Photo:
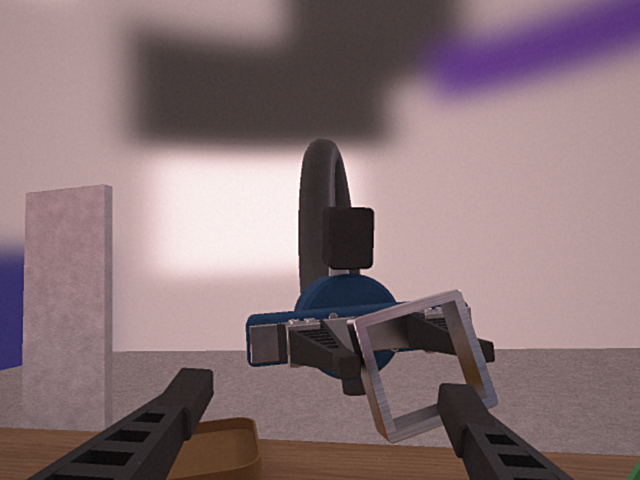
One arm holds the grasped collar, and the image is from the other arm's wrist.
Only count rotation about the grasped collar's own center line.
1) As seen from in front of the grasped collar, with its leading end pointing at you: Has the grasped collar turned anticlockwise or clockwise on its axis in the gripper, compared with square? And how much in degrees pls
Anticlockwise, 11°
